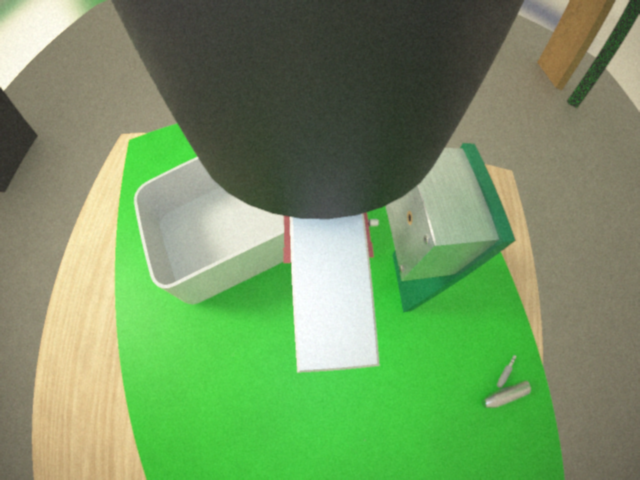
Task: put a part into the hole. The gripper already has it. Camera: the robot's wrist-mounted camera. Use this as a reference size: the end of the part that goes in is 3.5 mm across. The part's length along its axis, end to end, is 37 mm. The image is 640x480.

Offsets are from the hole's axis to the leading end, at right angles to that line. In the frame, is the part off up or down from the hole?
down
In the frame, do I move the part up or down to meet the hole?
up
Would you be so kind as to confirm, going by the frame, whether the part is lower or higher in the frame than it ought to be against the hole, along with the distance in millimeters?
Lower, 1 mm
